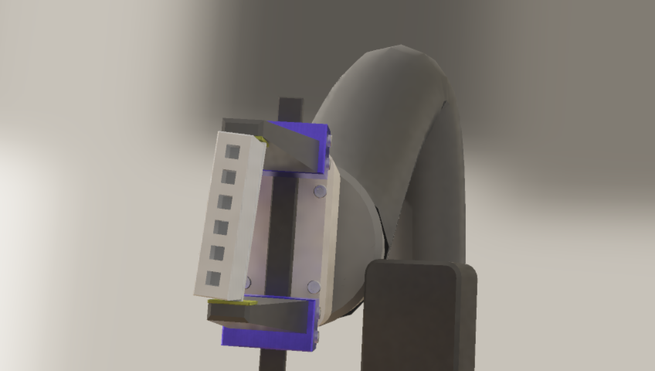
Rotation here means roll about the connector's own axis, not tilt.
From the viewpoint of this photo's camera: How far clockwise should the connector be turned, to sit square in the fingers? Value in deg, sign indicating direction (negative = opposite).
-4
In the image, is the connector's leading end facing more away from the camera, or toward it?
Toward
